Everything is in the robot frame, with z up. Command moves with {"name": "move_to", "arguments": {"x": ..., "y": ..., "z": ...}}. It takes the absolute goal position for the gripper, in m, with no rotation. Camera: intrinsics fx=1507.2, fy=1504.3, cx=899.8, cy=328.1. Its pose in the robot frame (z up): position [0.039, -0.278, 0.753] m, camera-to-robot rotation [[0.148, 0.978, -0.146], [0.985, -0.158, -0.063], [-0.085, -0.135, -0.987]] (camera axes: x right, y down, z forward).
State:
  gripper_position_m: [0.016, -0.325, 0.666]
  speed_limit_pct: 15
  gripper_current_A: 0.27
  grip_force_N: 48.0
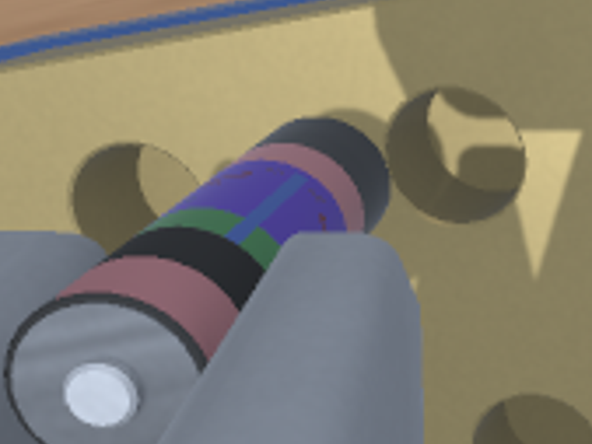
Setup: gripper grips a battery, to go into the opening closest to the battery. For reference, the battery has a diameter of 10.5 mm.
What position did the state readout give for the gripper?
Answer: [0.016, -0.325, 0.666]

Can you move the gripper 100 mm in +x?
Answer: {"name": "move_to", "arguments": {"x": 0.116, "y": -0.325, "z": 0.666}}

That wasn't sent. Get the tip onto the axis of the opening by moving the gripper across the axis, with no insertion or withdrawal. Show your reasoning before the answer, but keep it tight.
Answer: Now at [0.016, -0.325, 0.666]
Move by [0.001, 0.008, -0.001]
x: 0.016 + 0.001 = 0.017
y: -0.325 + 0.008 = -0.317
z: 0.666 - 0.001 = 0.665
Answer: {"name": "move_to", "arguments": {"x": 0.017, "y": -0.317, "z": 0.665}}
